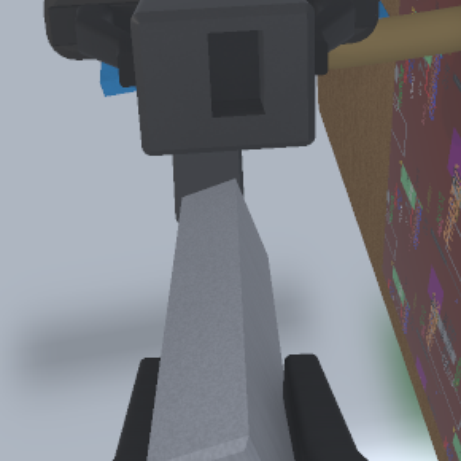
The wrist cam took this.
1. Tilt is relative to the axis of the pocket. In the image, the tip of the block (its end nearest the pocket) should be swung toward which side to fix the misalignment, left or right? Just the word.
left
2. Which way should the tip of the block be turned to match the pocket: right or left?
Left
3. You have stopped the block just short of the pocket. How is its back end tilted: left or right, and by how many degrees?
Left, 2.7°
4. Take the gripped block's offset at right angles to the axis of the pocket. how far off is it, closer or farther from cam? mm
farther, 28.7 mm
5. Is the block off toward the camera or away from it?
away
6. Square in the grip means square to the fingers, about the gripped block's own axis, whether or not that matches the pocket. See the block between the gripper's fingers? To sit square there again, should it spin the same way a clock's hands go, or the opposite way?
It should spin the same way as a clock's hands, by 21.9°.
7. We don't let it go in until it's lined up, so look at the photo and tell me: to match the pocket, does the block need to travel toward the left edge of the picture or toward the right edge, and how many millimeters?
Toward the right edge, 8.4 mm
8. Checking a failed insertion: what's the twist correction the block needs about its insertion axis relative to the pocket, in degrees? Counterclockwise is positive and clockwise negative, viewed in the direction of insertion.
-18.5°
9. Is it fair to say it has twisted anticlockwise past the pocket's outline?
Yes
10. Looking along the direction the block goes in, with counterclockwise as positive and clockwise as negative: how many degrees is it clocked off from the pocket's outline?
18.5°
